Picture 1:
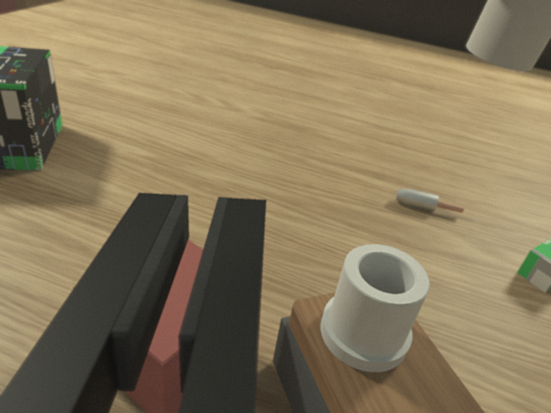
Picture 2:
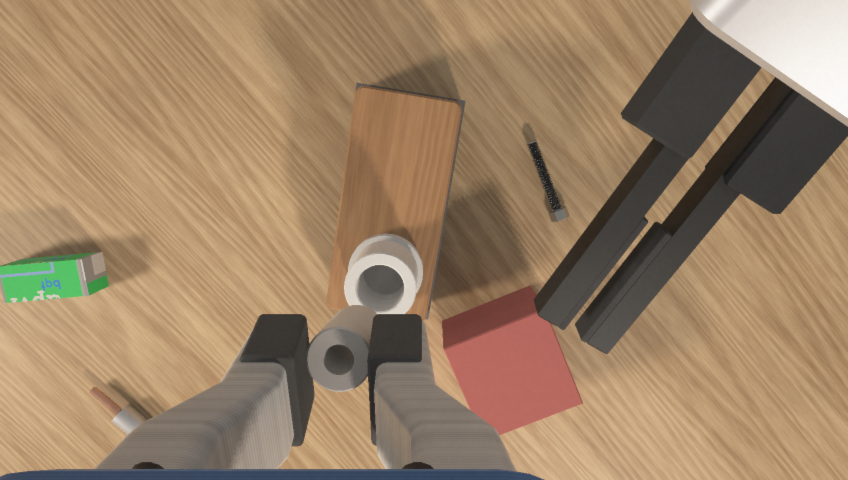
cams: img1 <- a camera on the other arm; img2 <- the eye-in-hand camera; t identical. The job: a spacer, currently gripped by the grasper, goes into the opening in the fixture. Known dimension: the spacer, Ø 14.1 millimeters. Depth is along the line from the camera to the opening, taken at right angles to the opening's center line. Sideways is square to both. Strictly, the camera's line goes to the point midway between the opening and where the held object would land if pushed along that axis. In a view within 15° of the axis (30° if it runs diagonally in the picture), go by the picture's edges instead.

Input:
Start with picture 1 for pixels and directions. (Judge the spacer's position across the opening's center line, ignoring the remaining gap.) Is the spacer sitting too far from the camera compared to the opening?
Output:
No
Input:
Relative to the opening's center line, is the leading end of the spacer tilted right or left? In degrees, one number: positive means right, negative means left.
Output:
-6
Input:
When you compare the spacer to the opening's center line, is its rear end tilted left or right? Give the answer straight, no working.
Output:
right
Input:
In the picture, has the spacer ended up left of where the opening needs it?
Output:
No
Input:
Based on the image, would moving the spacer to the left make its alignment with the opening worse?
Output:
No
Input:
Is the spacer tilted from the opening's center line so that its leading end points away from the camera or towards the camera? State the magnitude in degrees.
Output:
away, 2 deg
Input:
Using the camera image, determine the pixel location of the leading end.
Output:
(498, 55)
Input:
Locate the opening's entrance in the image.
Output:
(386, 271)
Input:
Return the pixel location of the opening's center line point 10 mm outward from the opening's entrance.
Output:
(395, 248)
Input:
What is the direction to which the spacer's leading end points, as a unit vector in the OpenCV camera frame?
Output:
[-0.20, 0.74, 0.64]
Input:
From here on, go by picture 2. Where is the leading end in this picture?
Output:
(356, 332)
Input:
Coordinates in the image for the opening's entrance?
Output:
(380, 288)
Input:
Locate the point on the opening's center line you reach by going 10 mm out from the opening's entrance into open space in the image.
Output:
(377, 295)
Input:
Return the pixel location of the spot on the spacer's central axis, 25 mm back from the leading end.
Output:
(338, 359)
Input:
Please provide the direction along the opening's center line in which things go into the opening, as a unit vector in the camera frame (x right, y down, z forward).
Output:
[0.01, -0.18, 0.98]
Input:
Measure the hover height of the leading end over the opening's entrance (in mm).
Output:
70.5 mm
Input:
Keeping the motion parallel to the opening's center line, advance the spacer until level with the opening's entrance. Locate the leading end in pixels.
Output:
(380, 269)
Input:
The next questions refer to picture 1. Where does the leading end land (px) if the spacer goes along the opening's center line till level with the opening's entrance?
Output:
(402, 288)
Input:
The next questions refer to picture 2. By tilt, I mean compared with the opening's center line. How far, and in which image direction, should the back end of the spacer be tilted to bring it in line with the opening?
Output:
2° to the right
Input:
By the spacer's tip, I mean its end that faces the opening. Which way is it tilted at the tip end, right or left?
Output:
right
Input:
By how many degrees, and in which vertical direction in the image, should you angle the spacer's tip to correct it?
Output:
6° up
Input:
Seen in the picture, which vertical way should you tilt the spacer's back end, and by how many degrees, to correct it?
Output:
Down, 6°
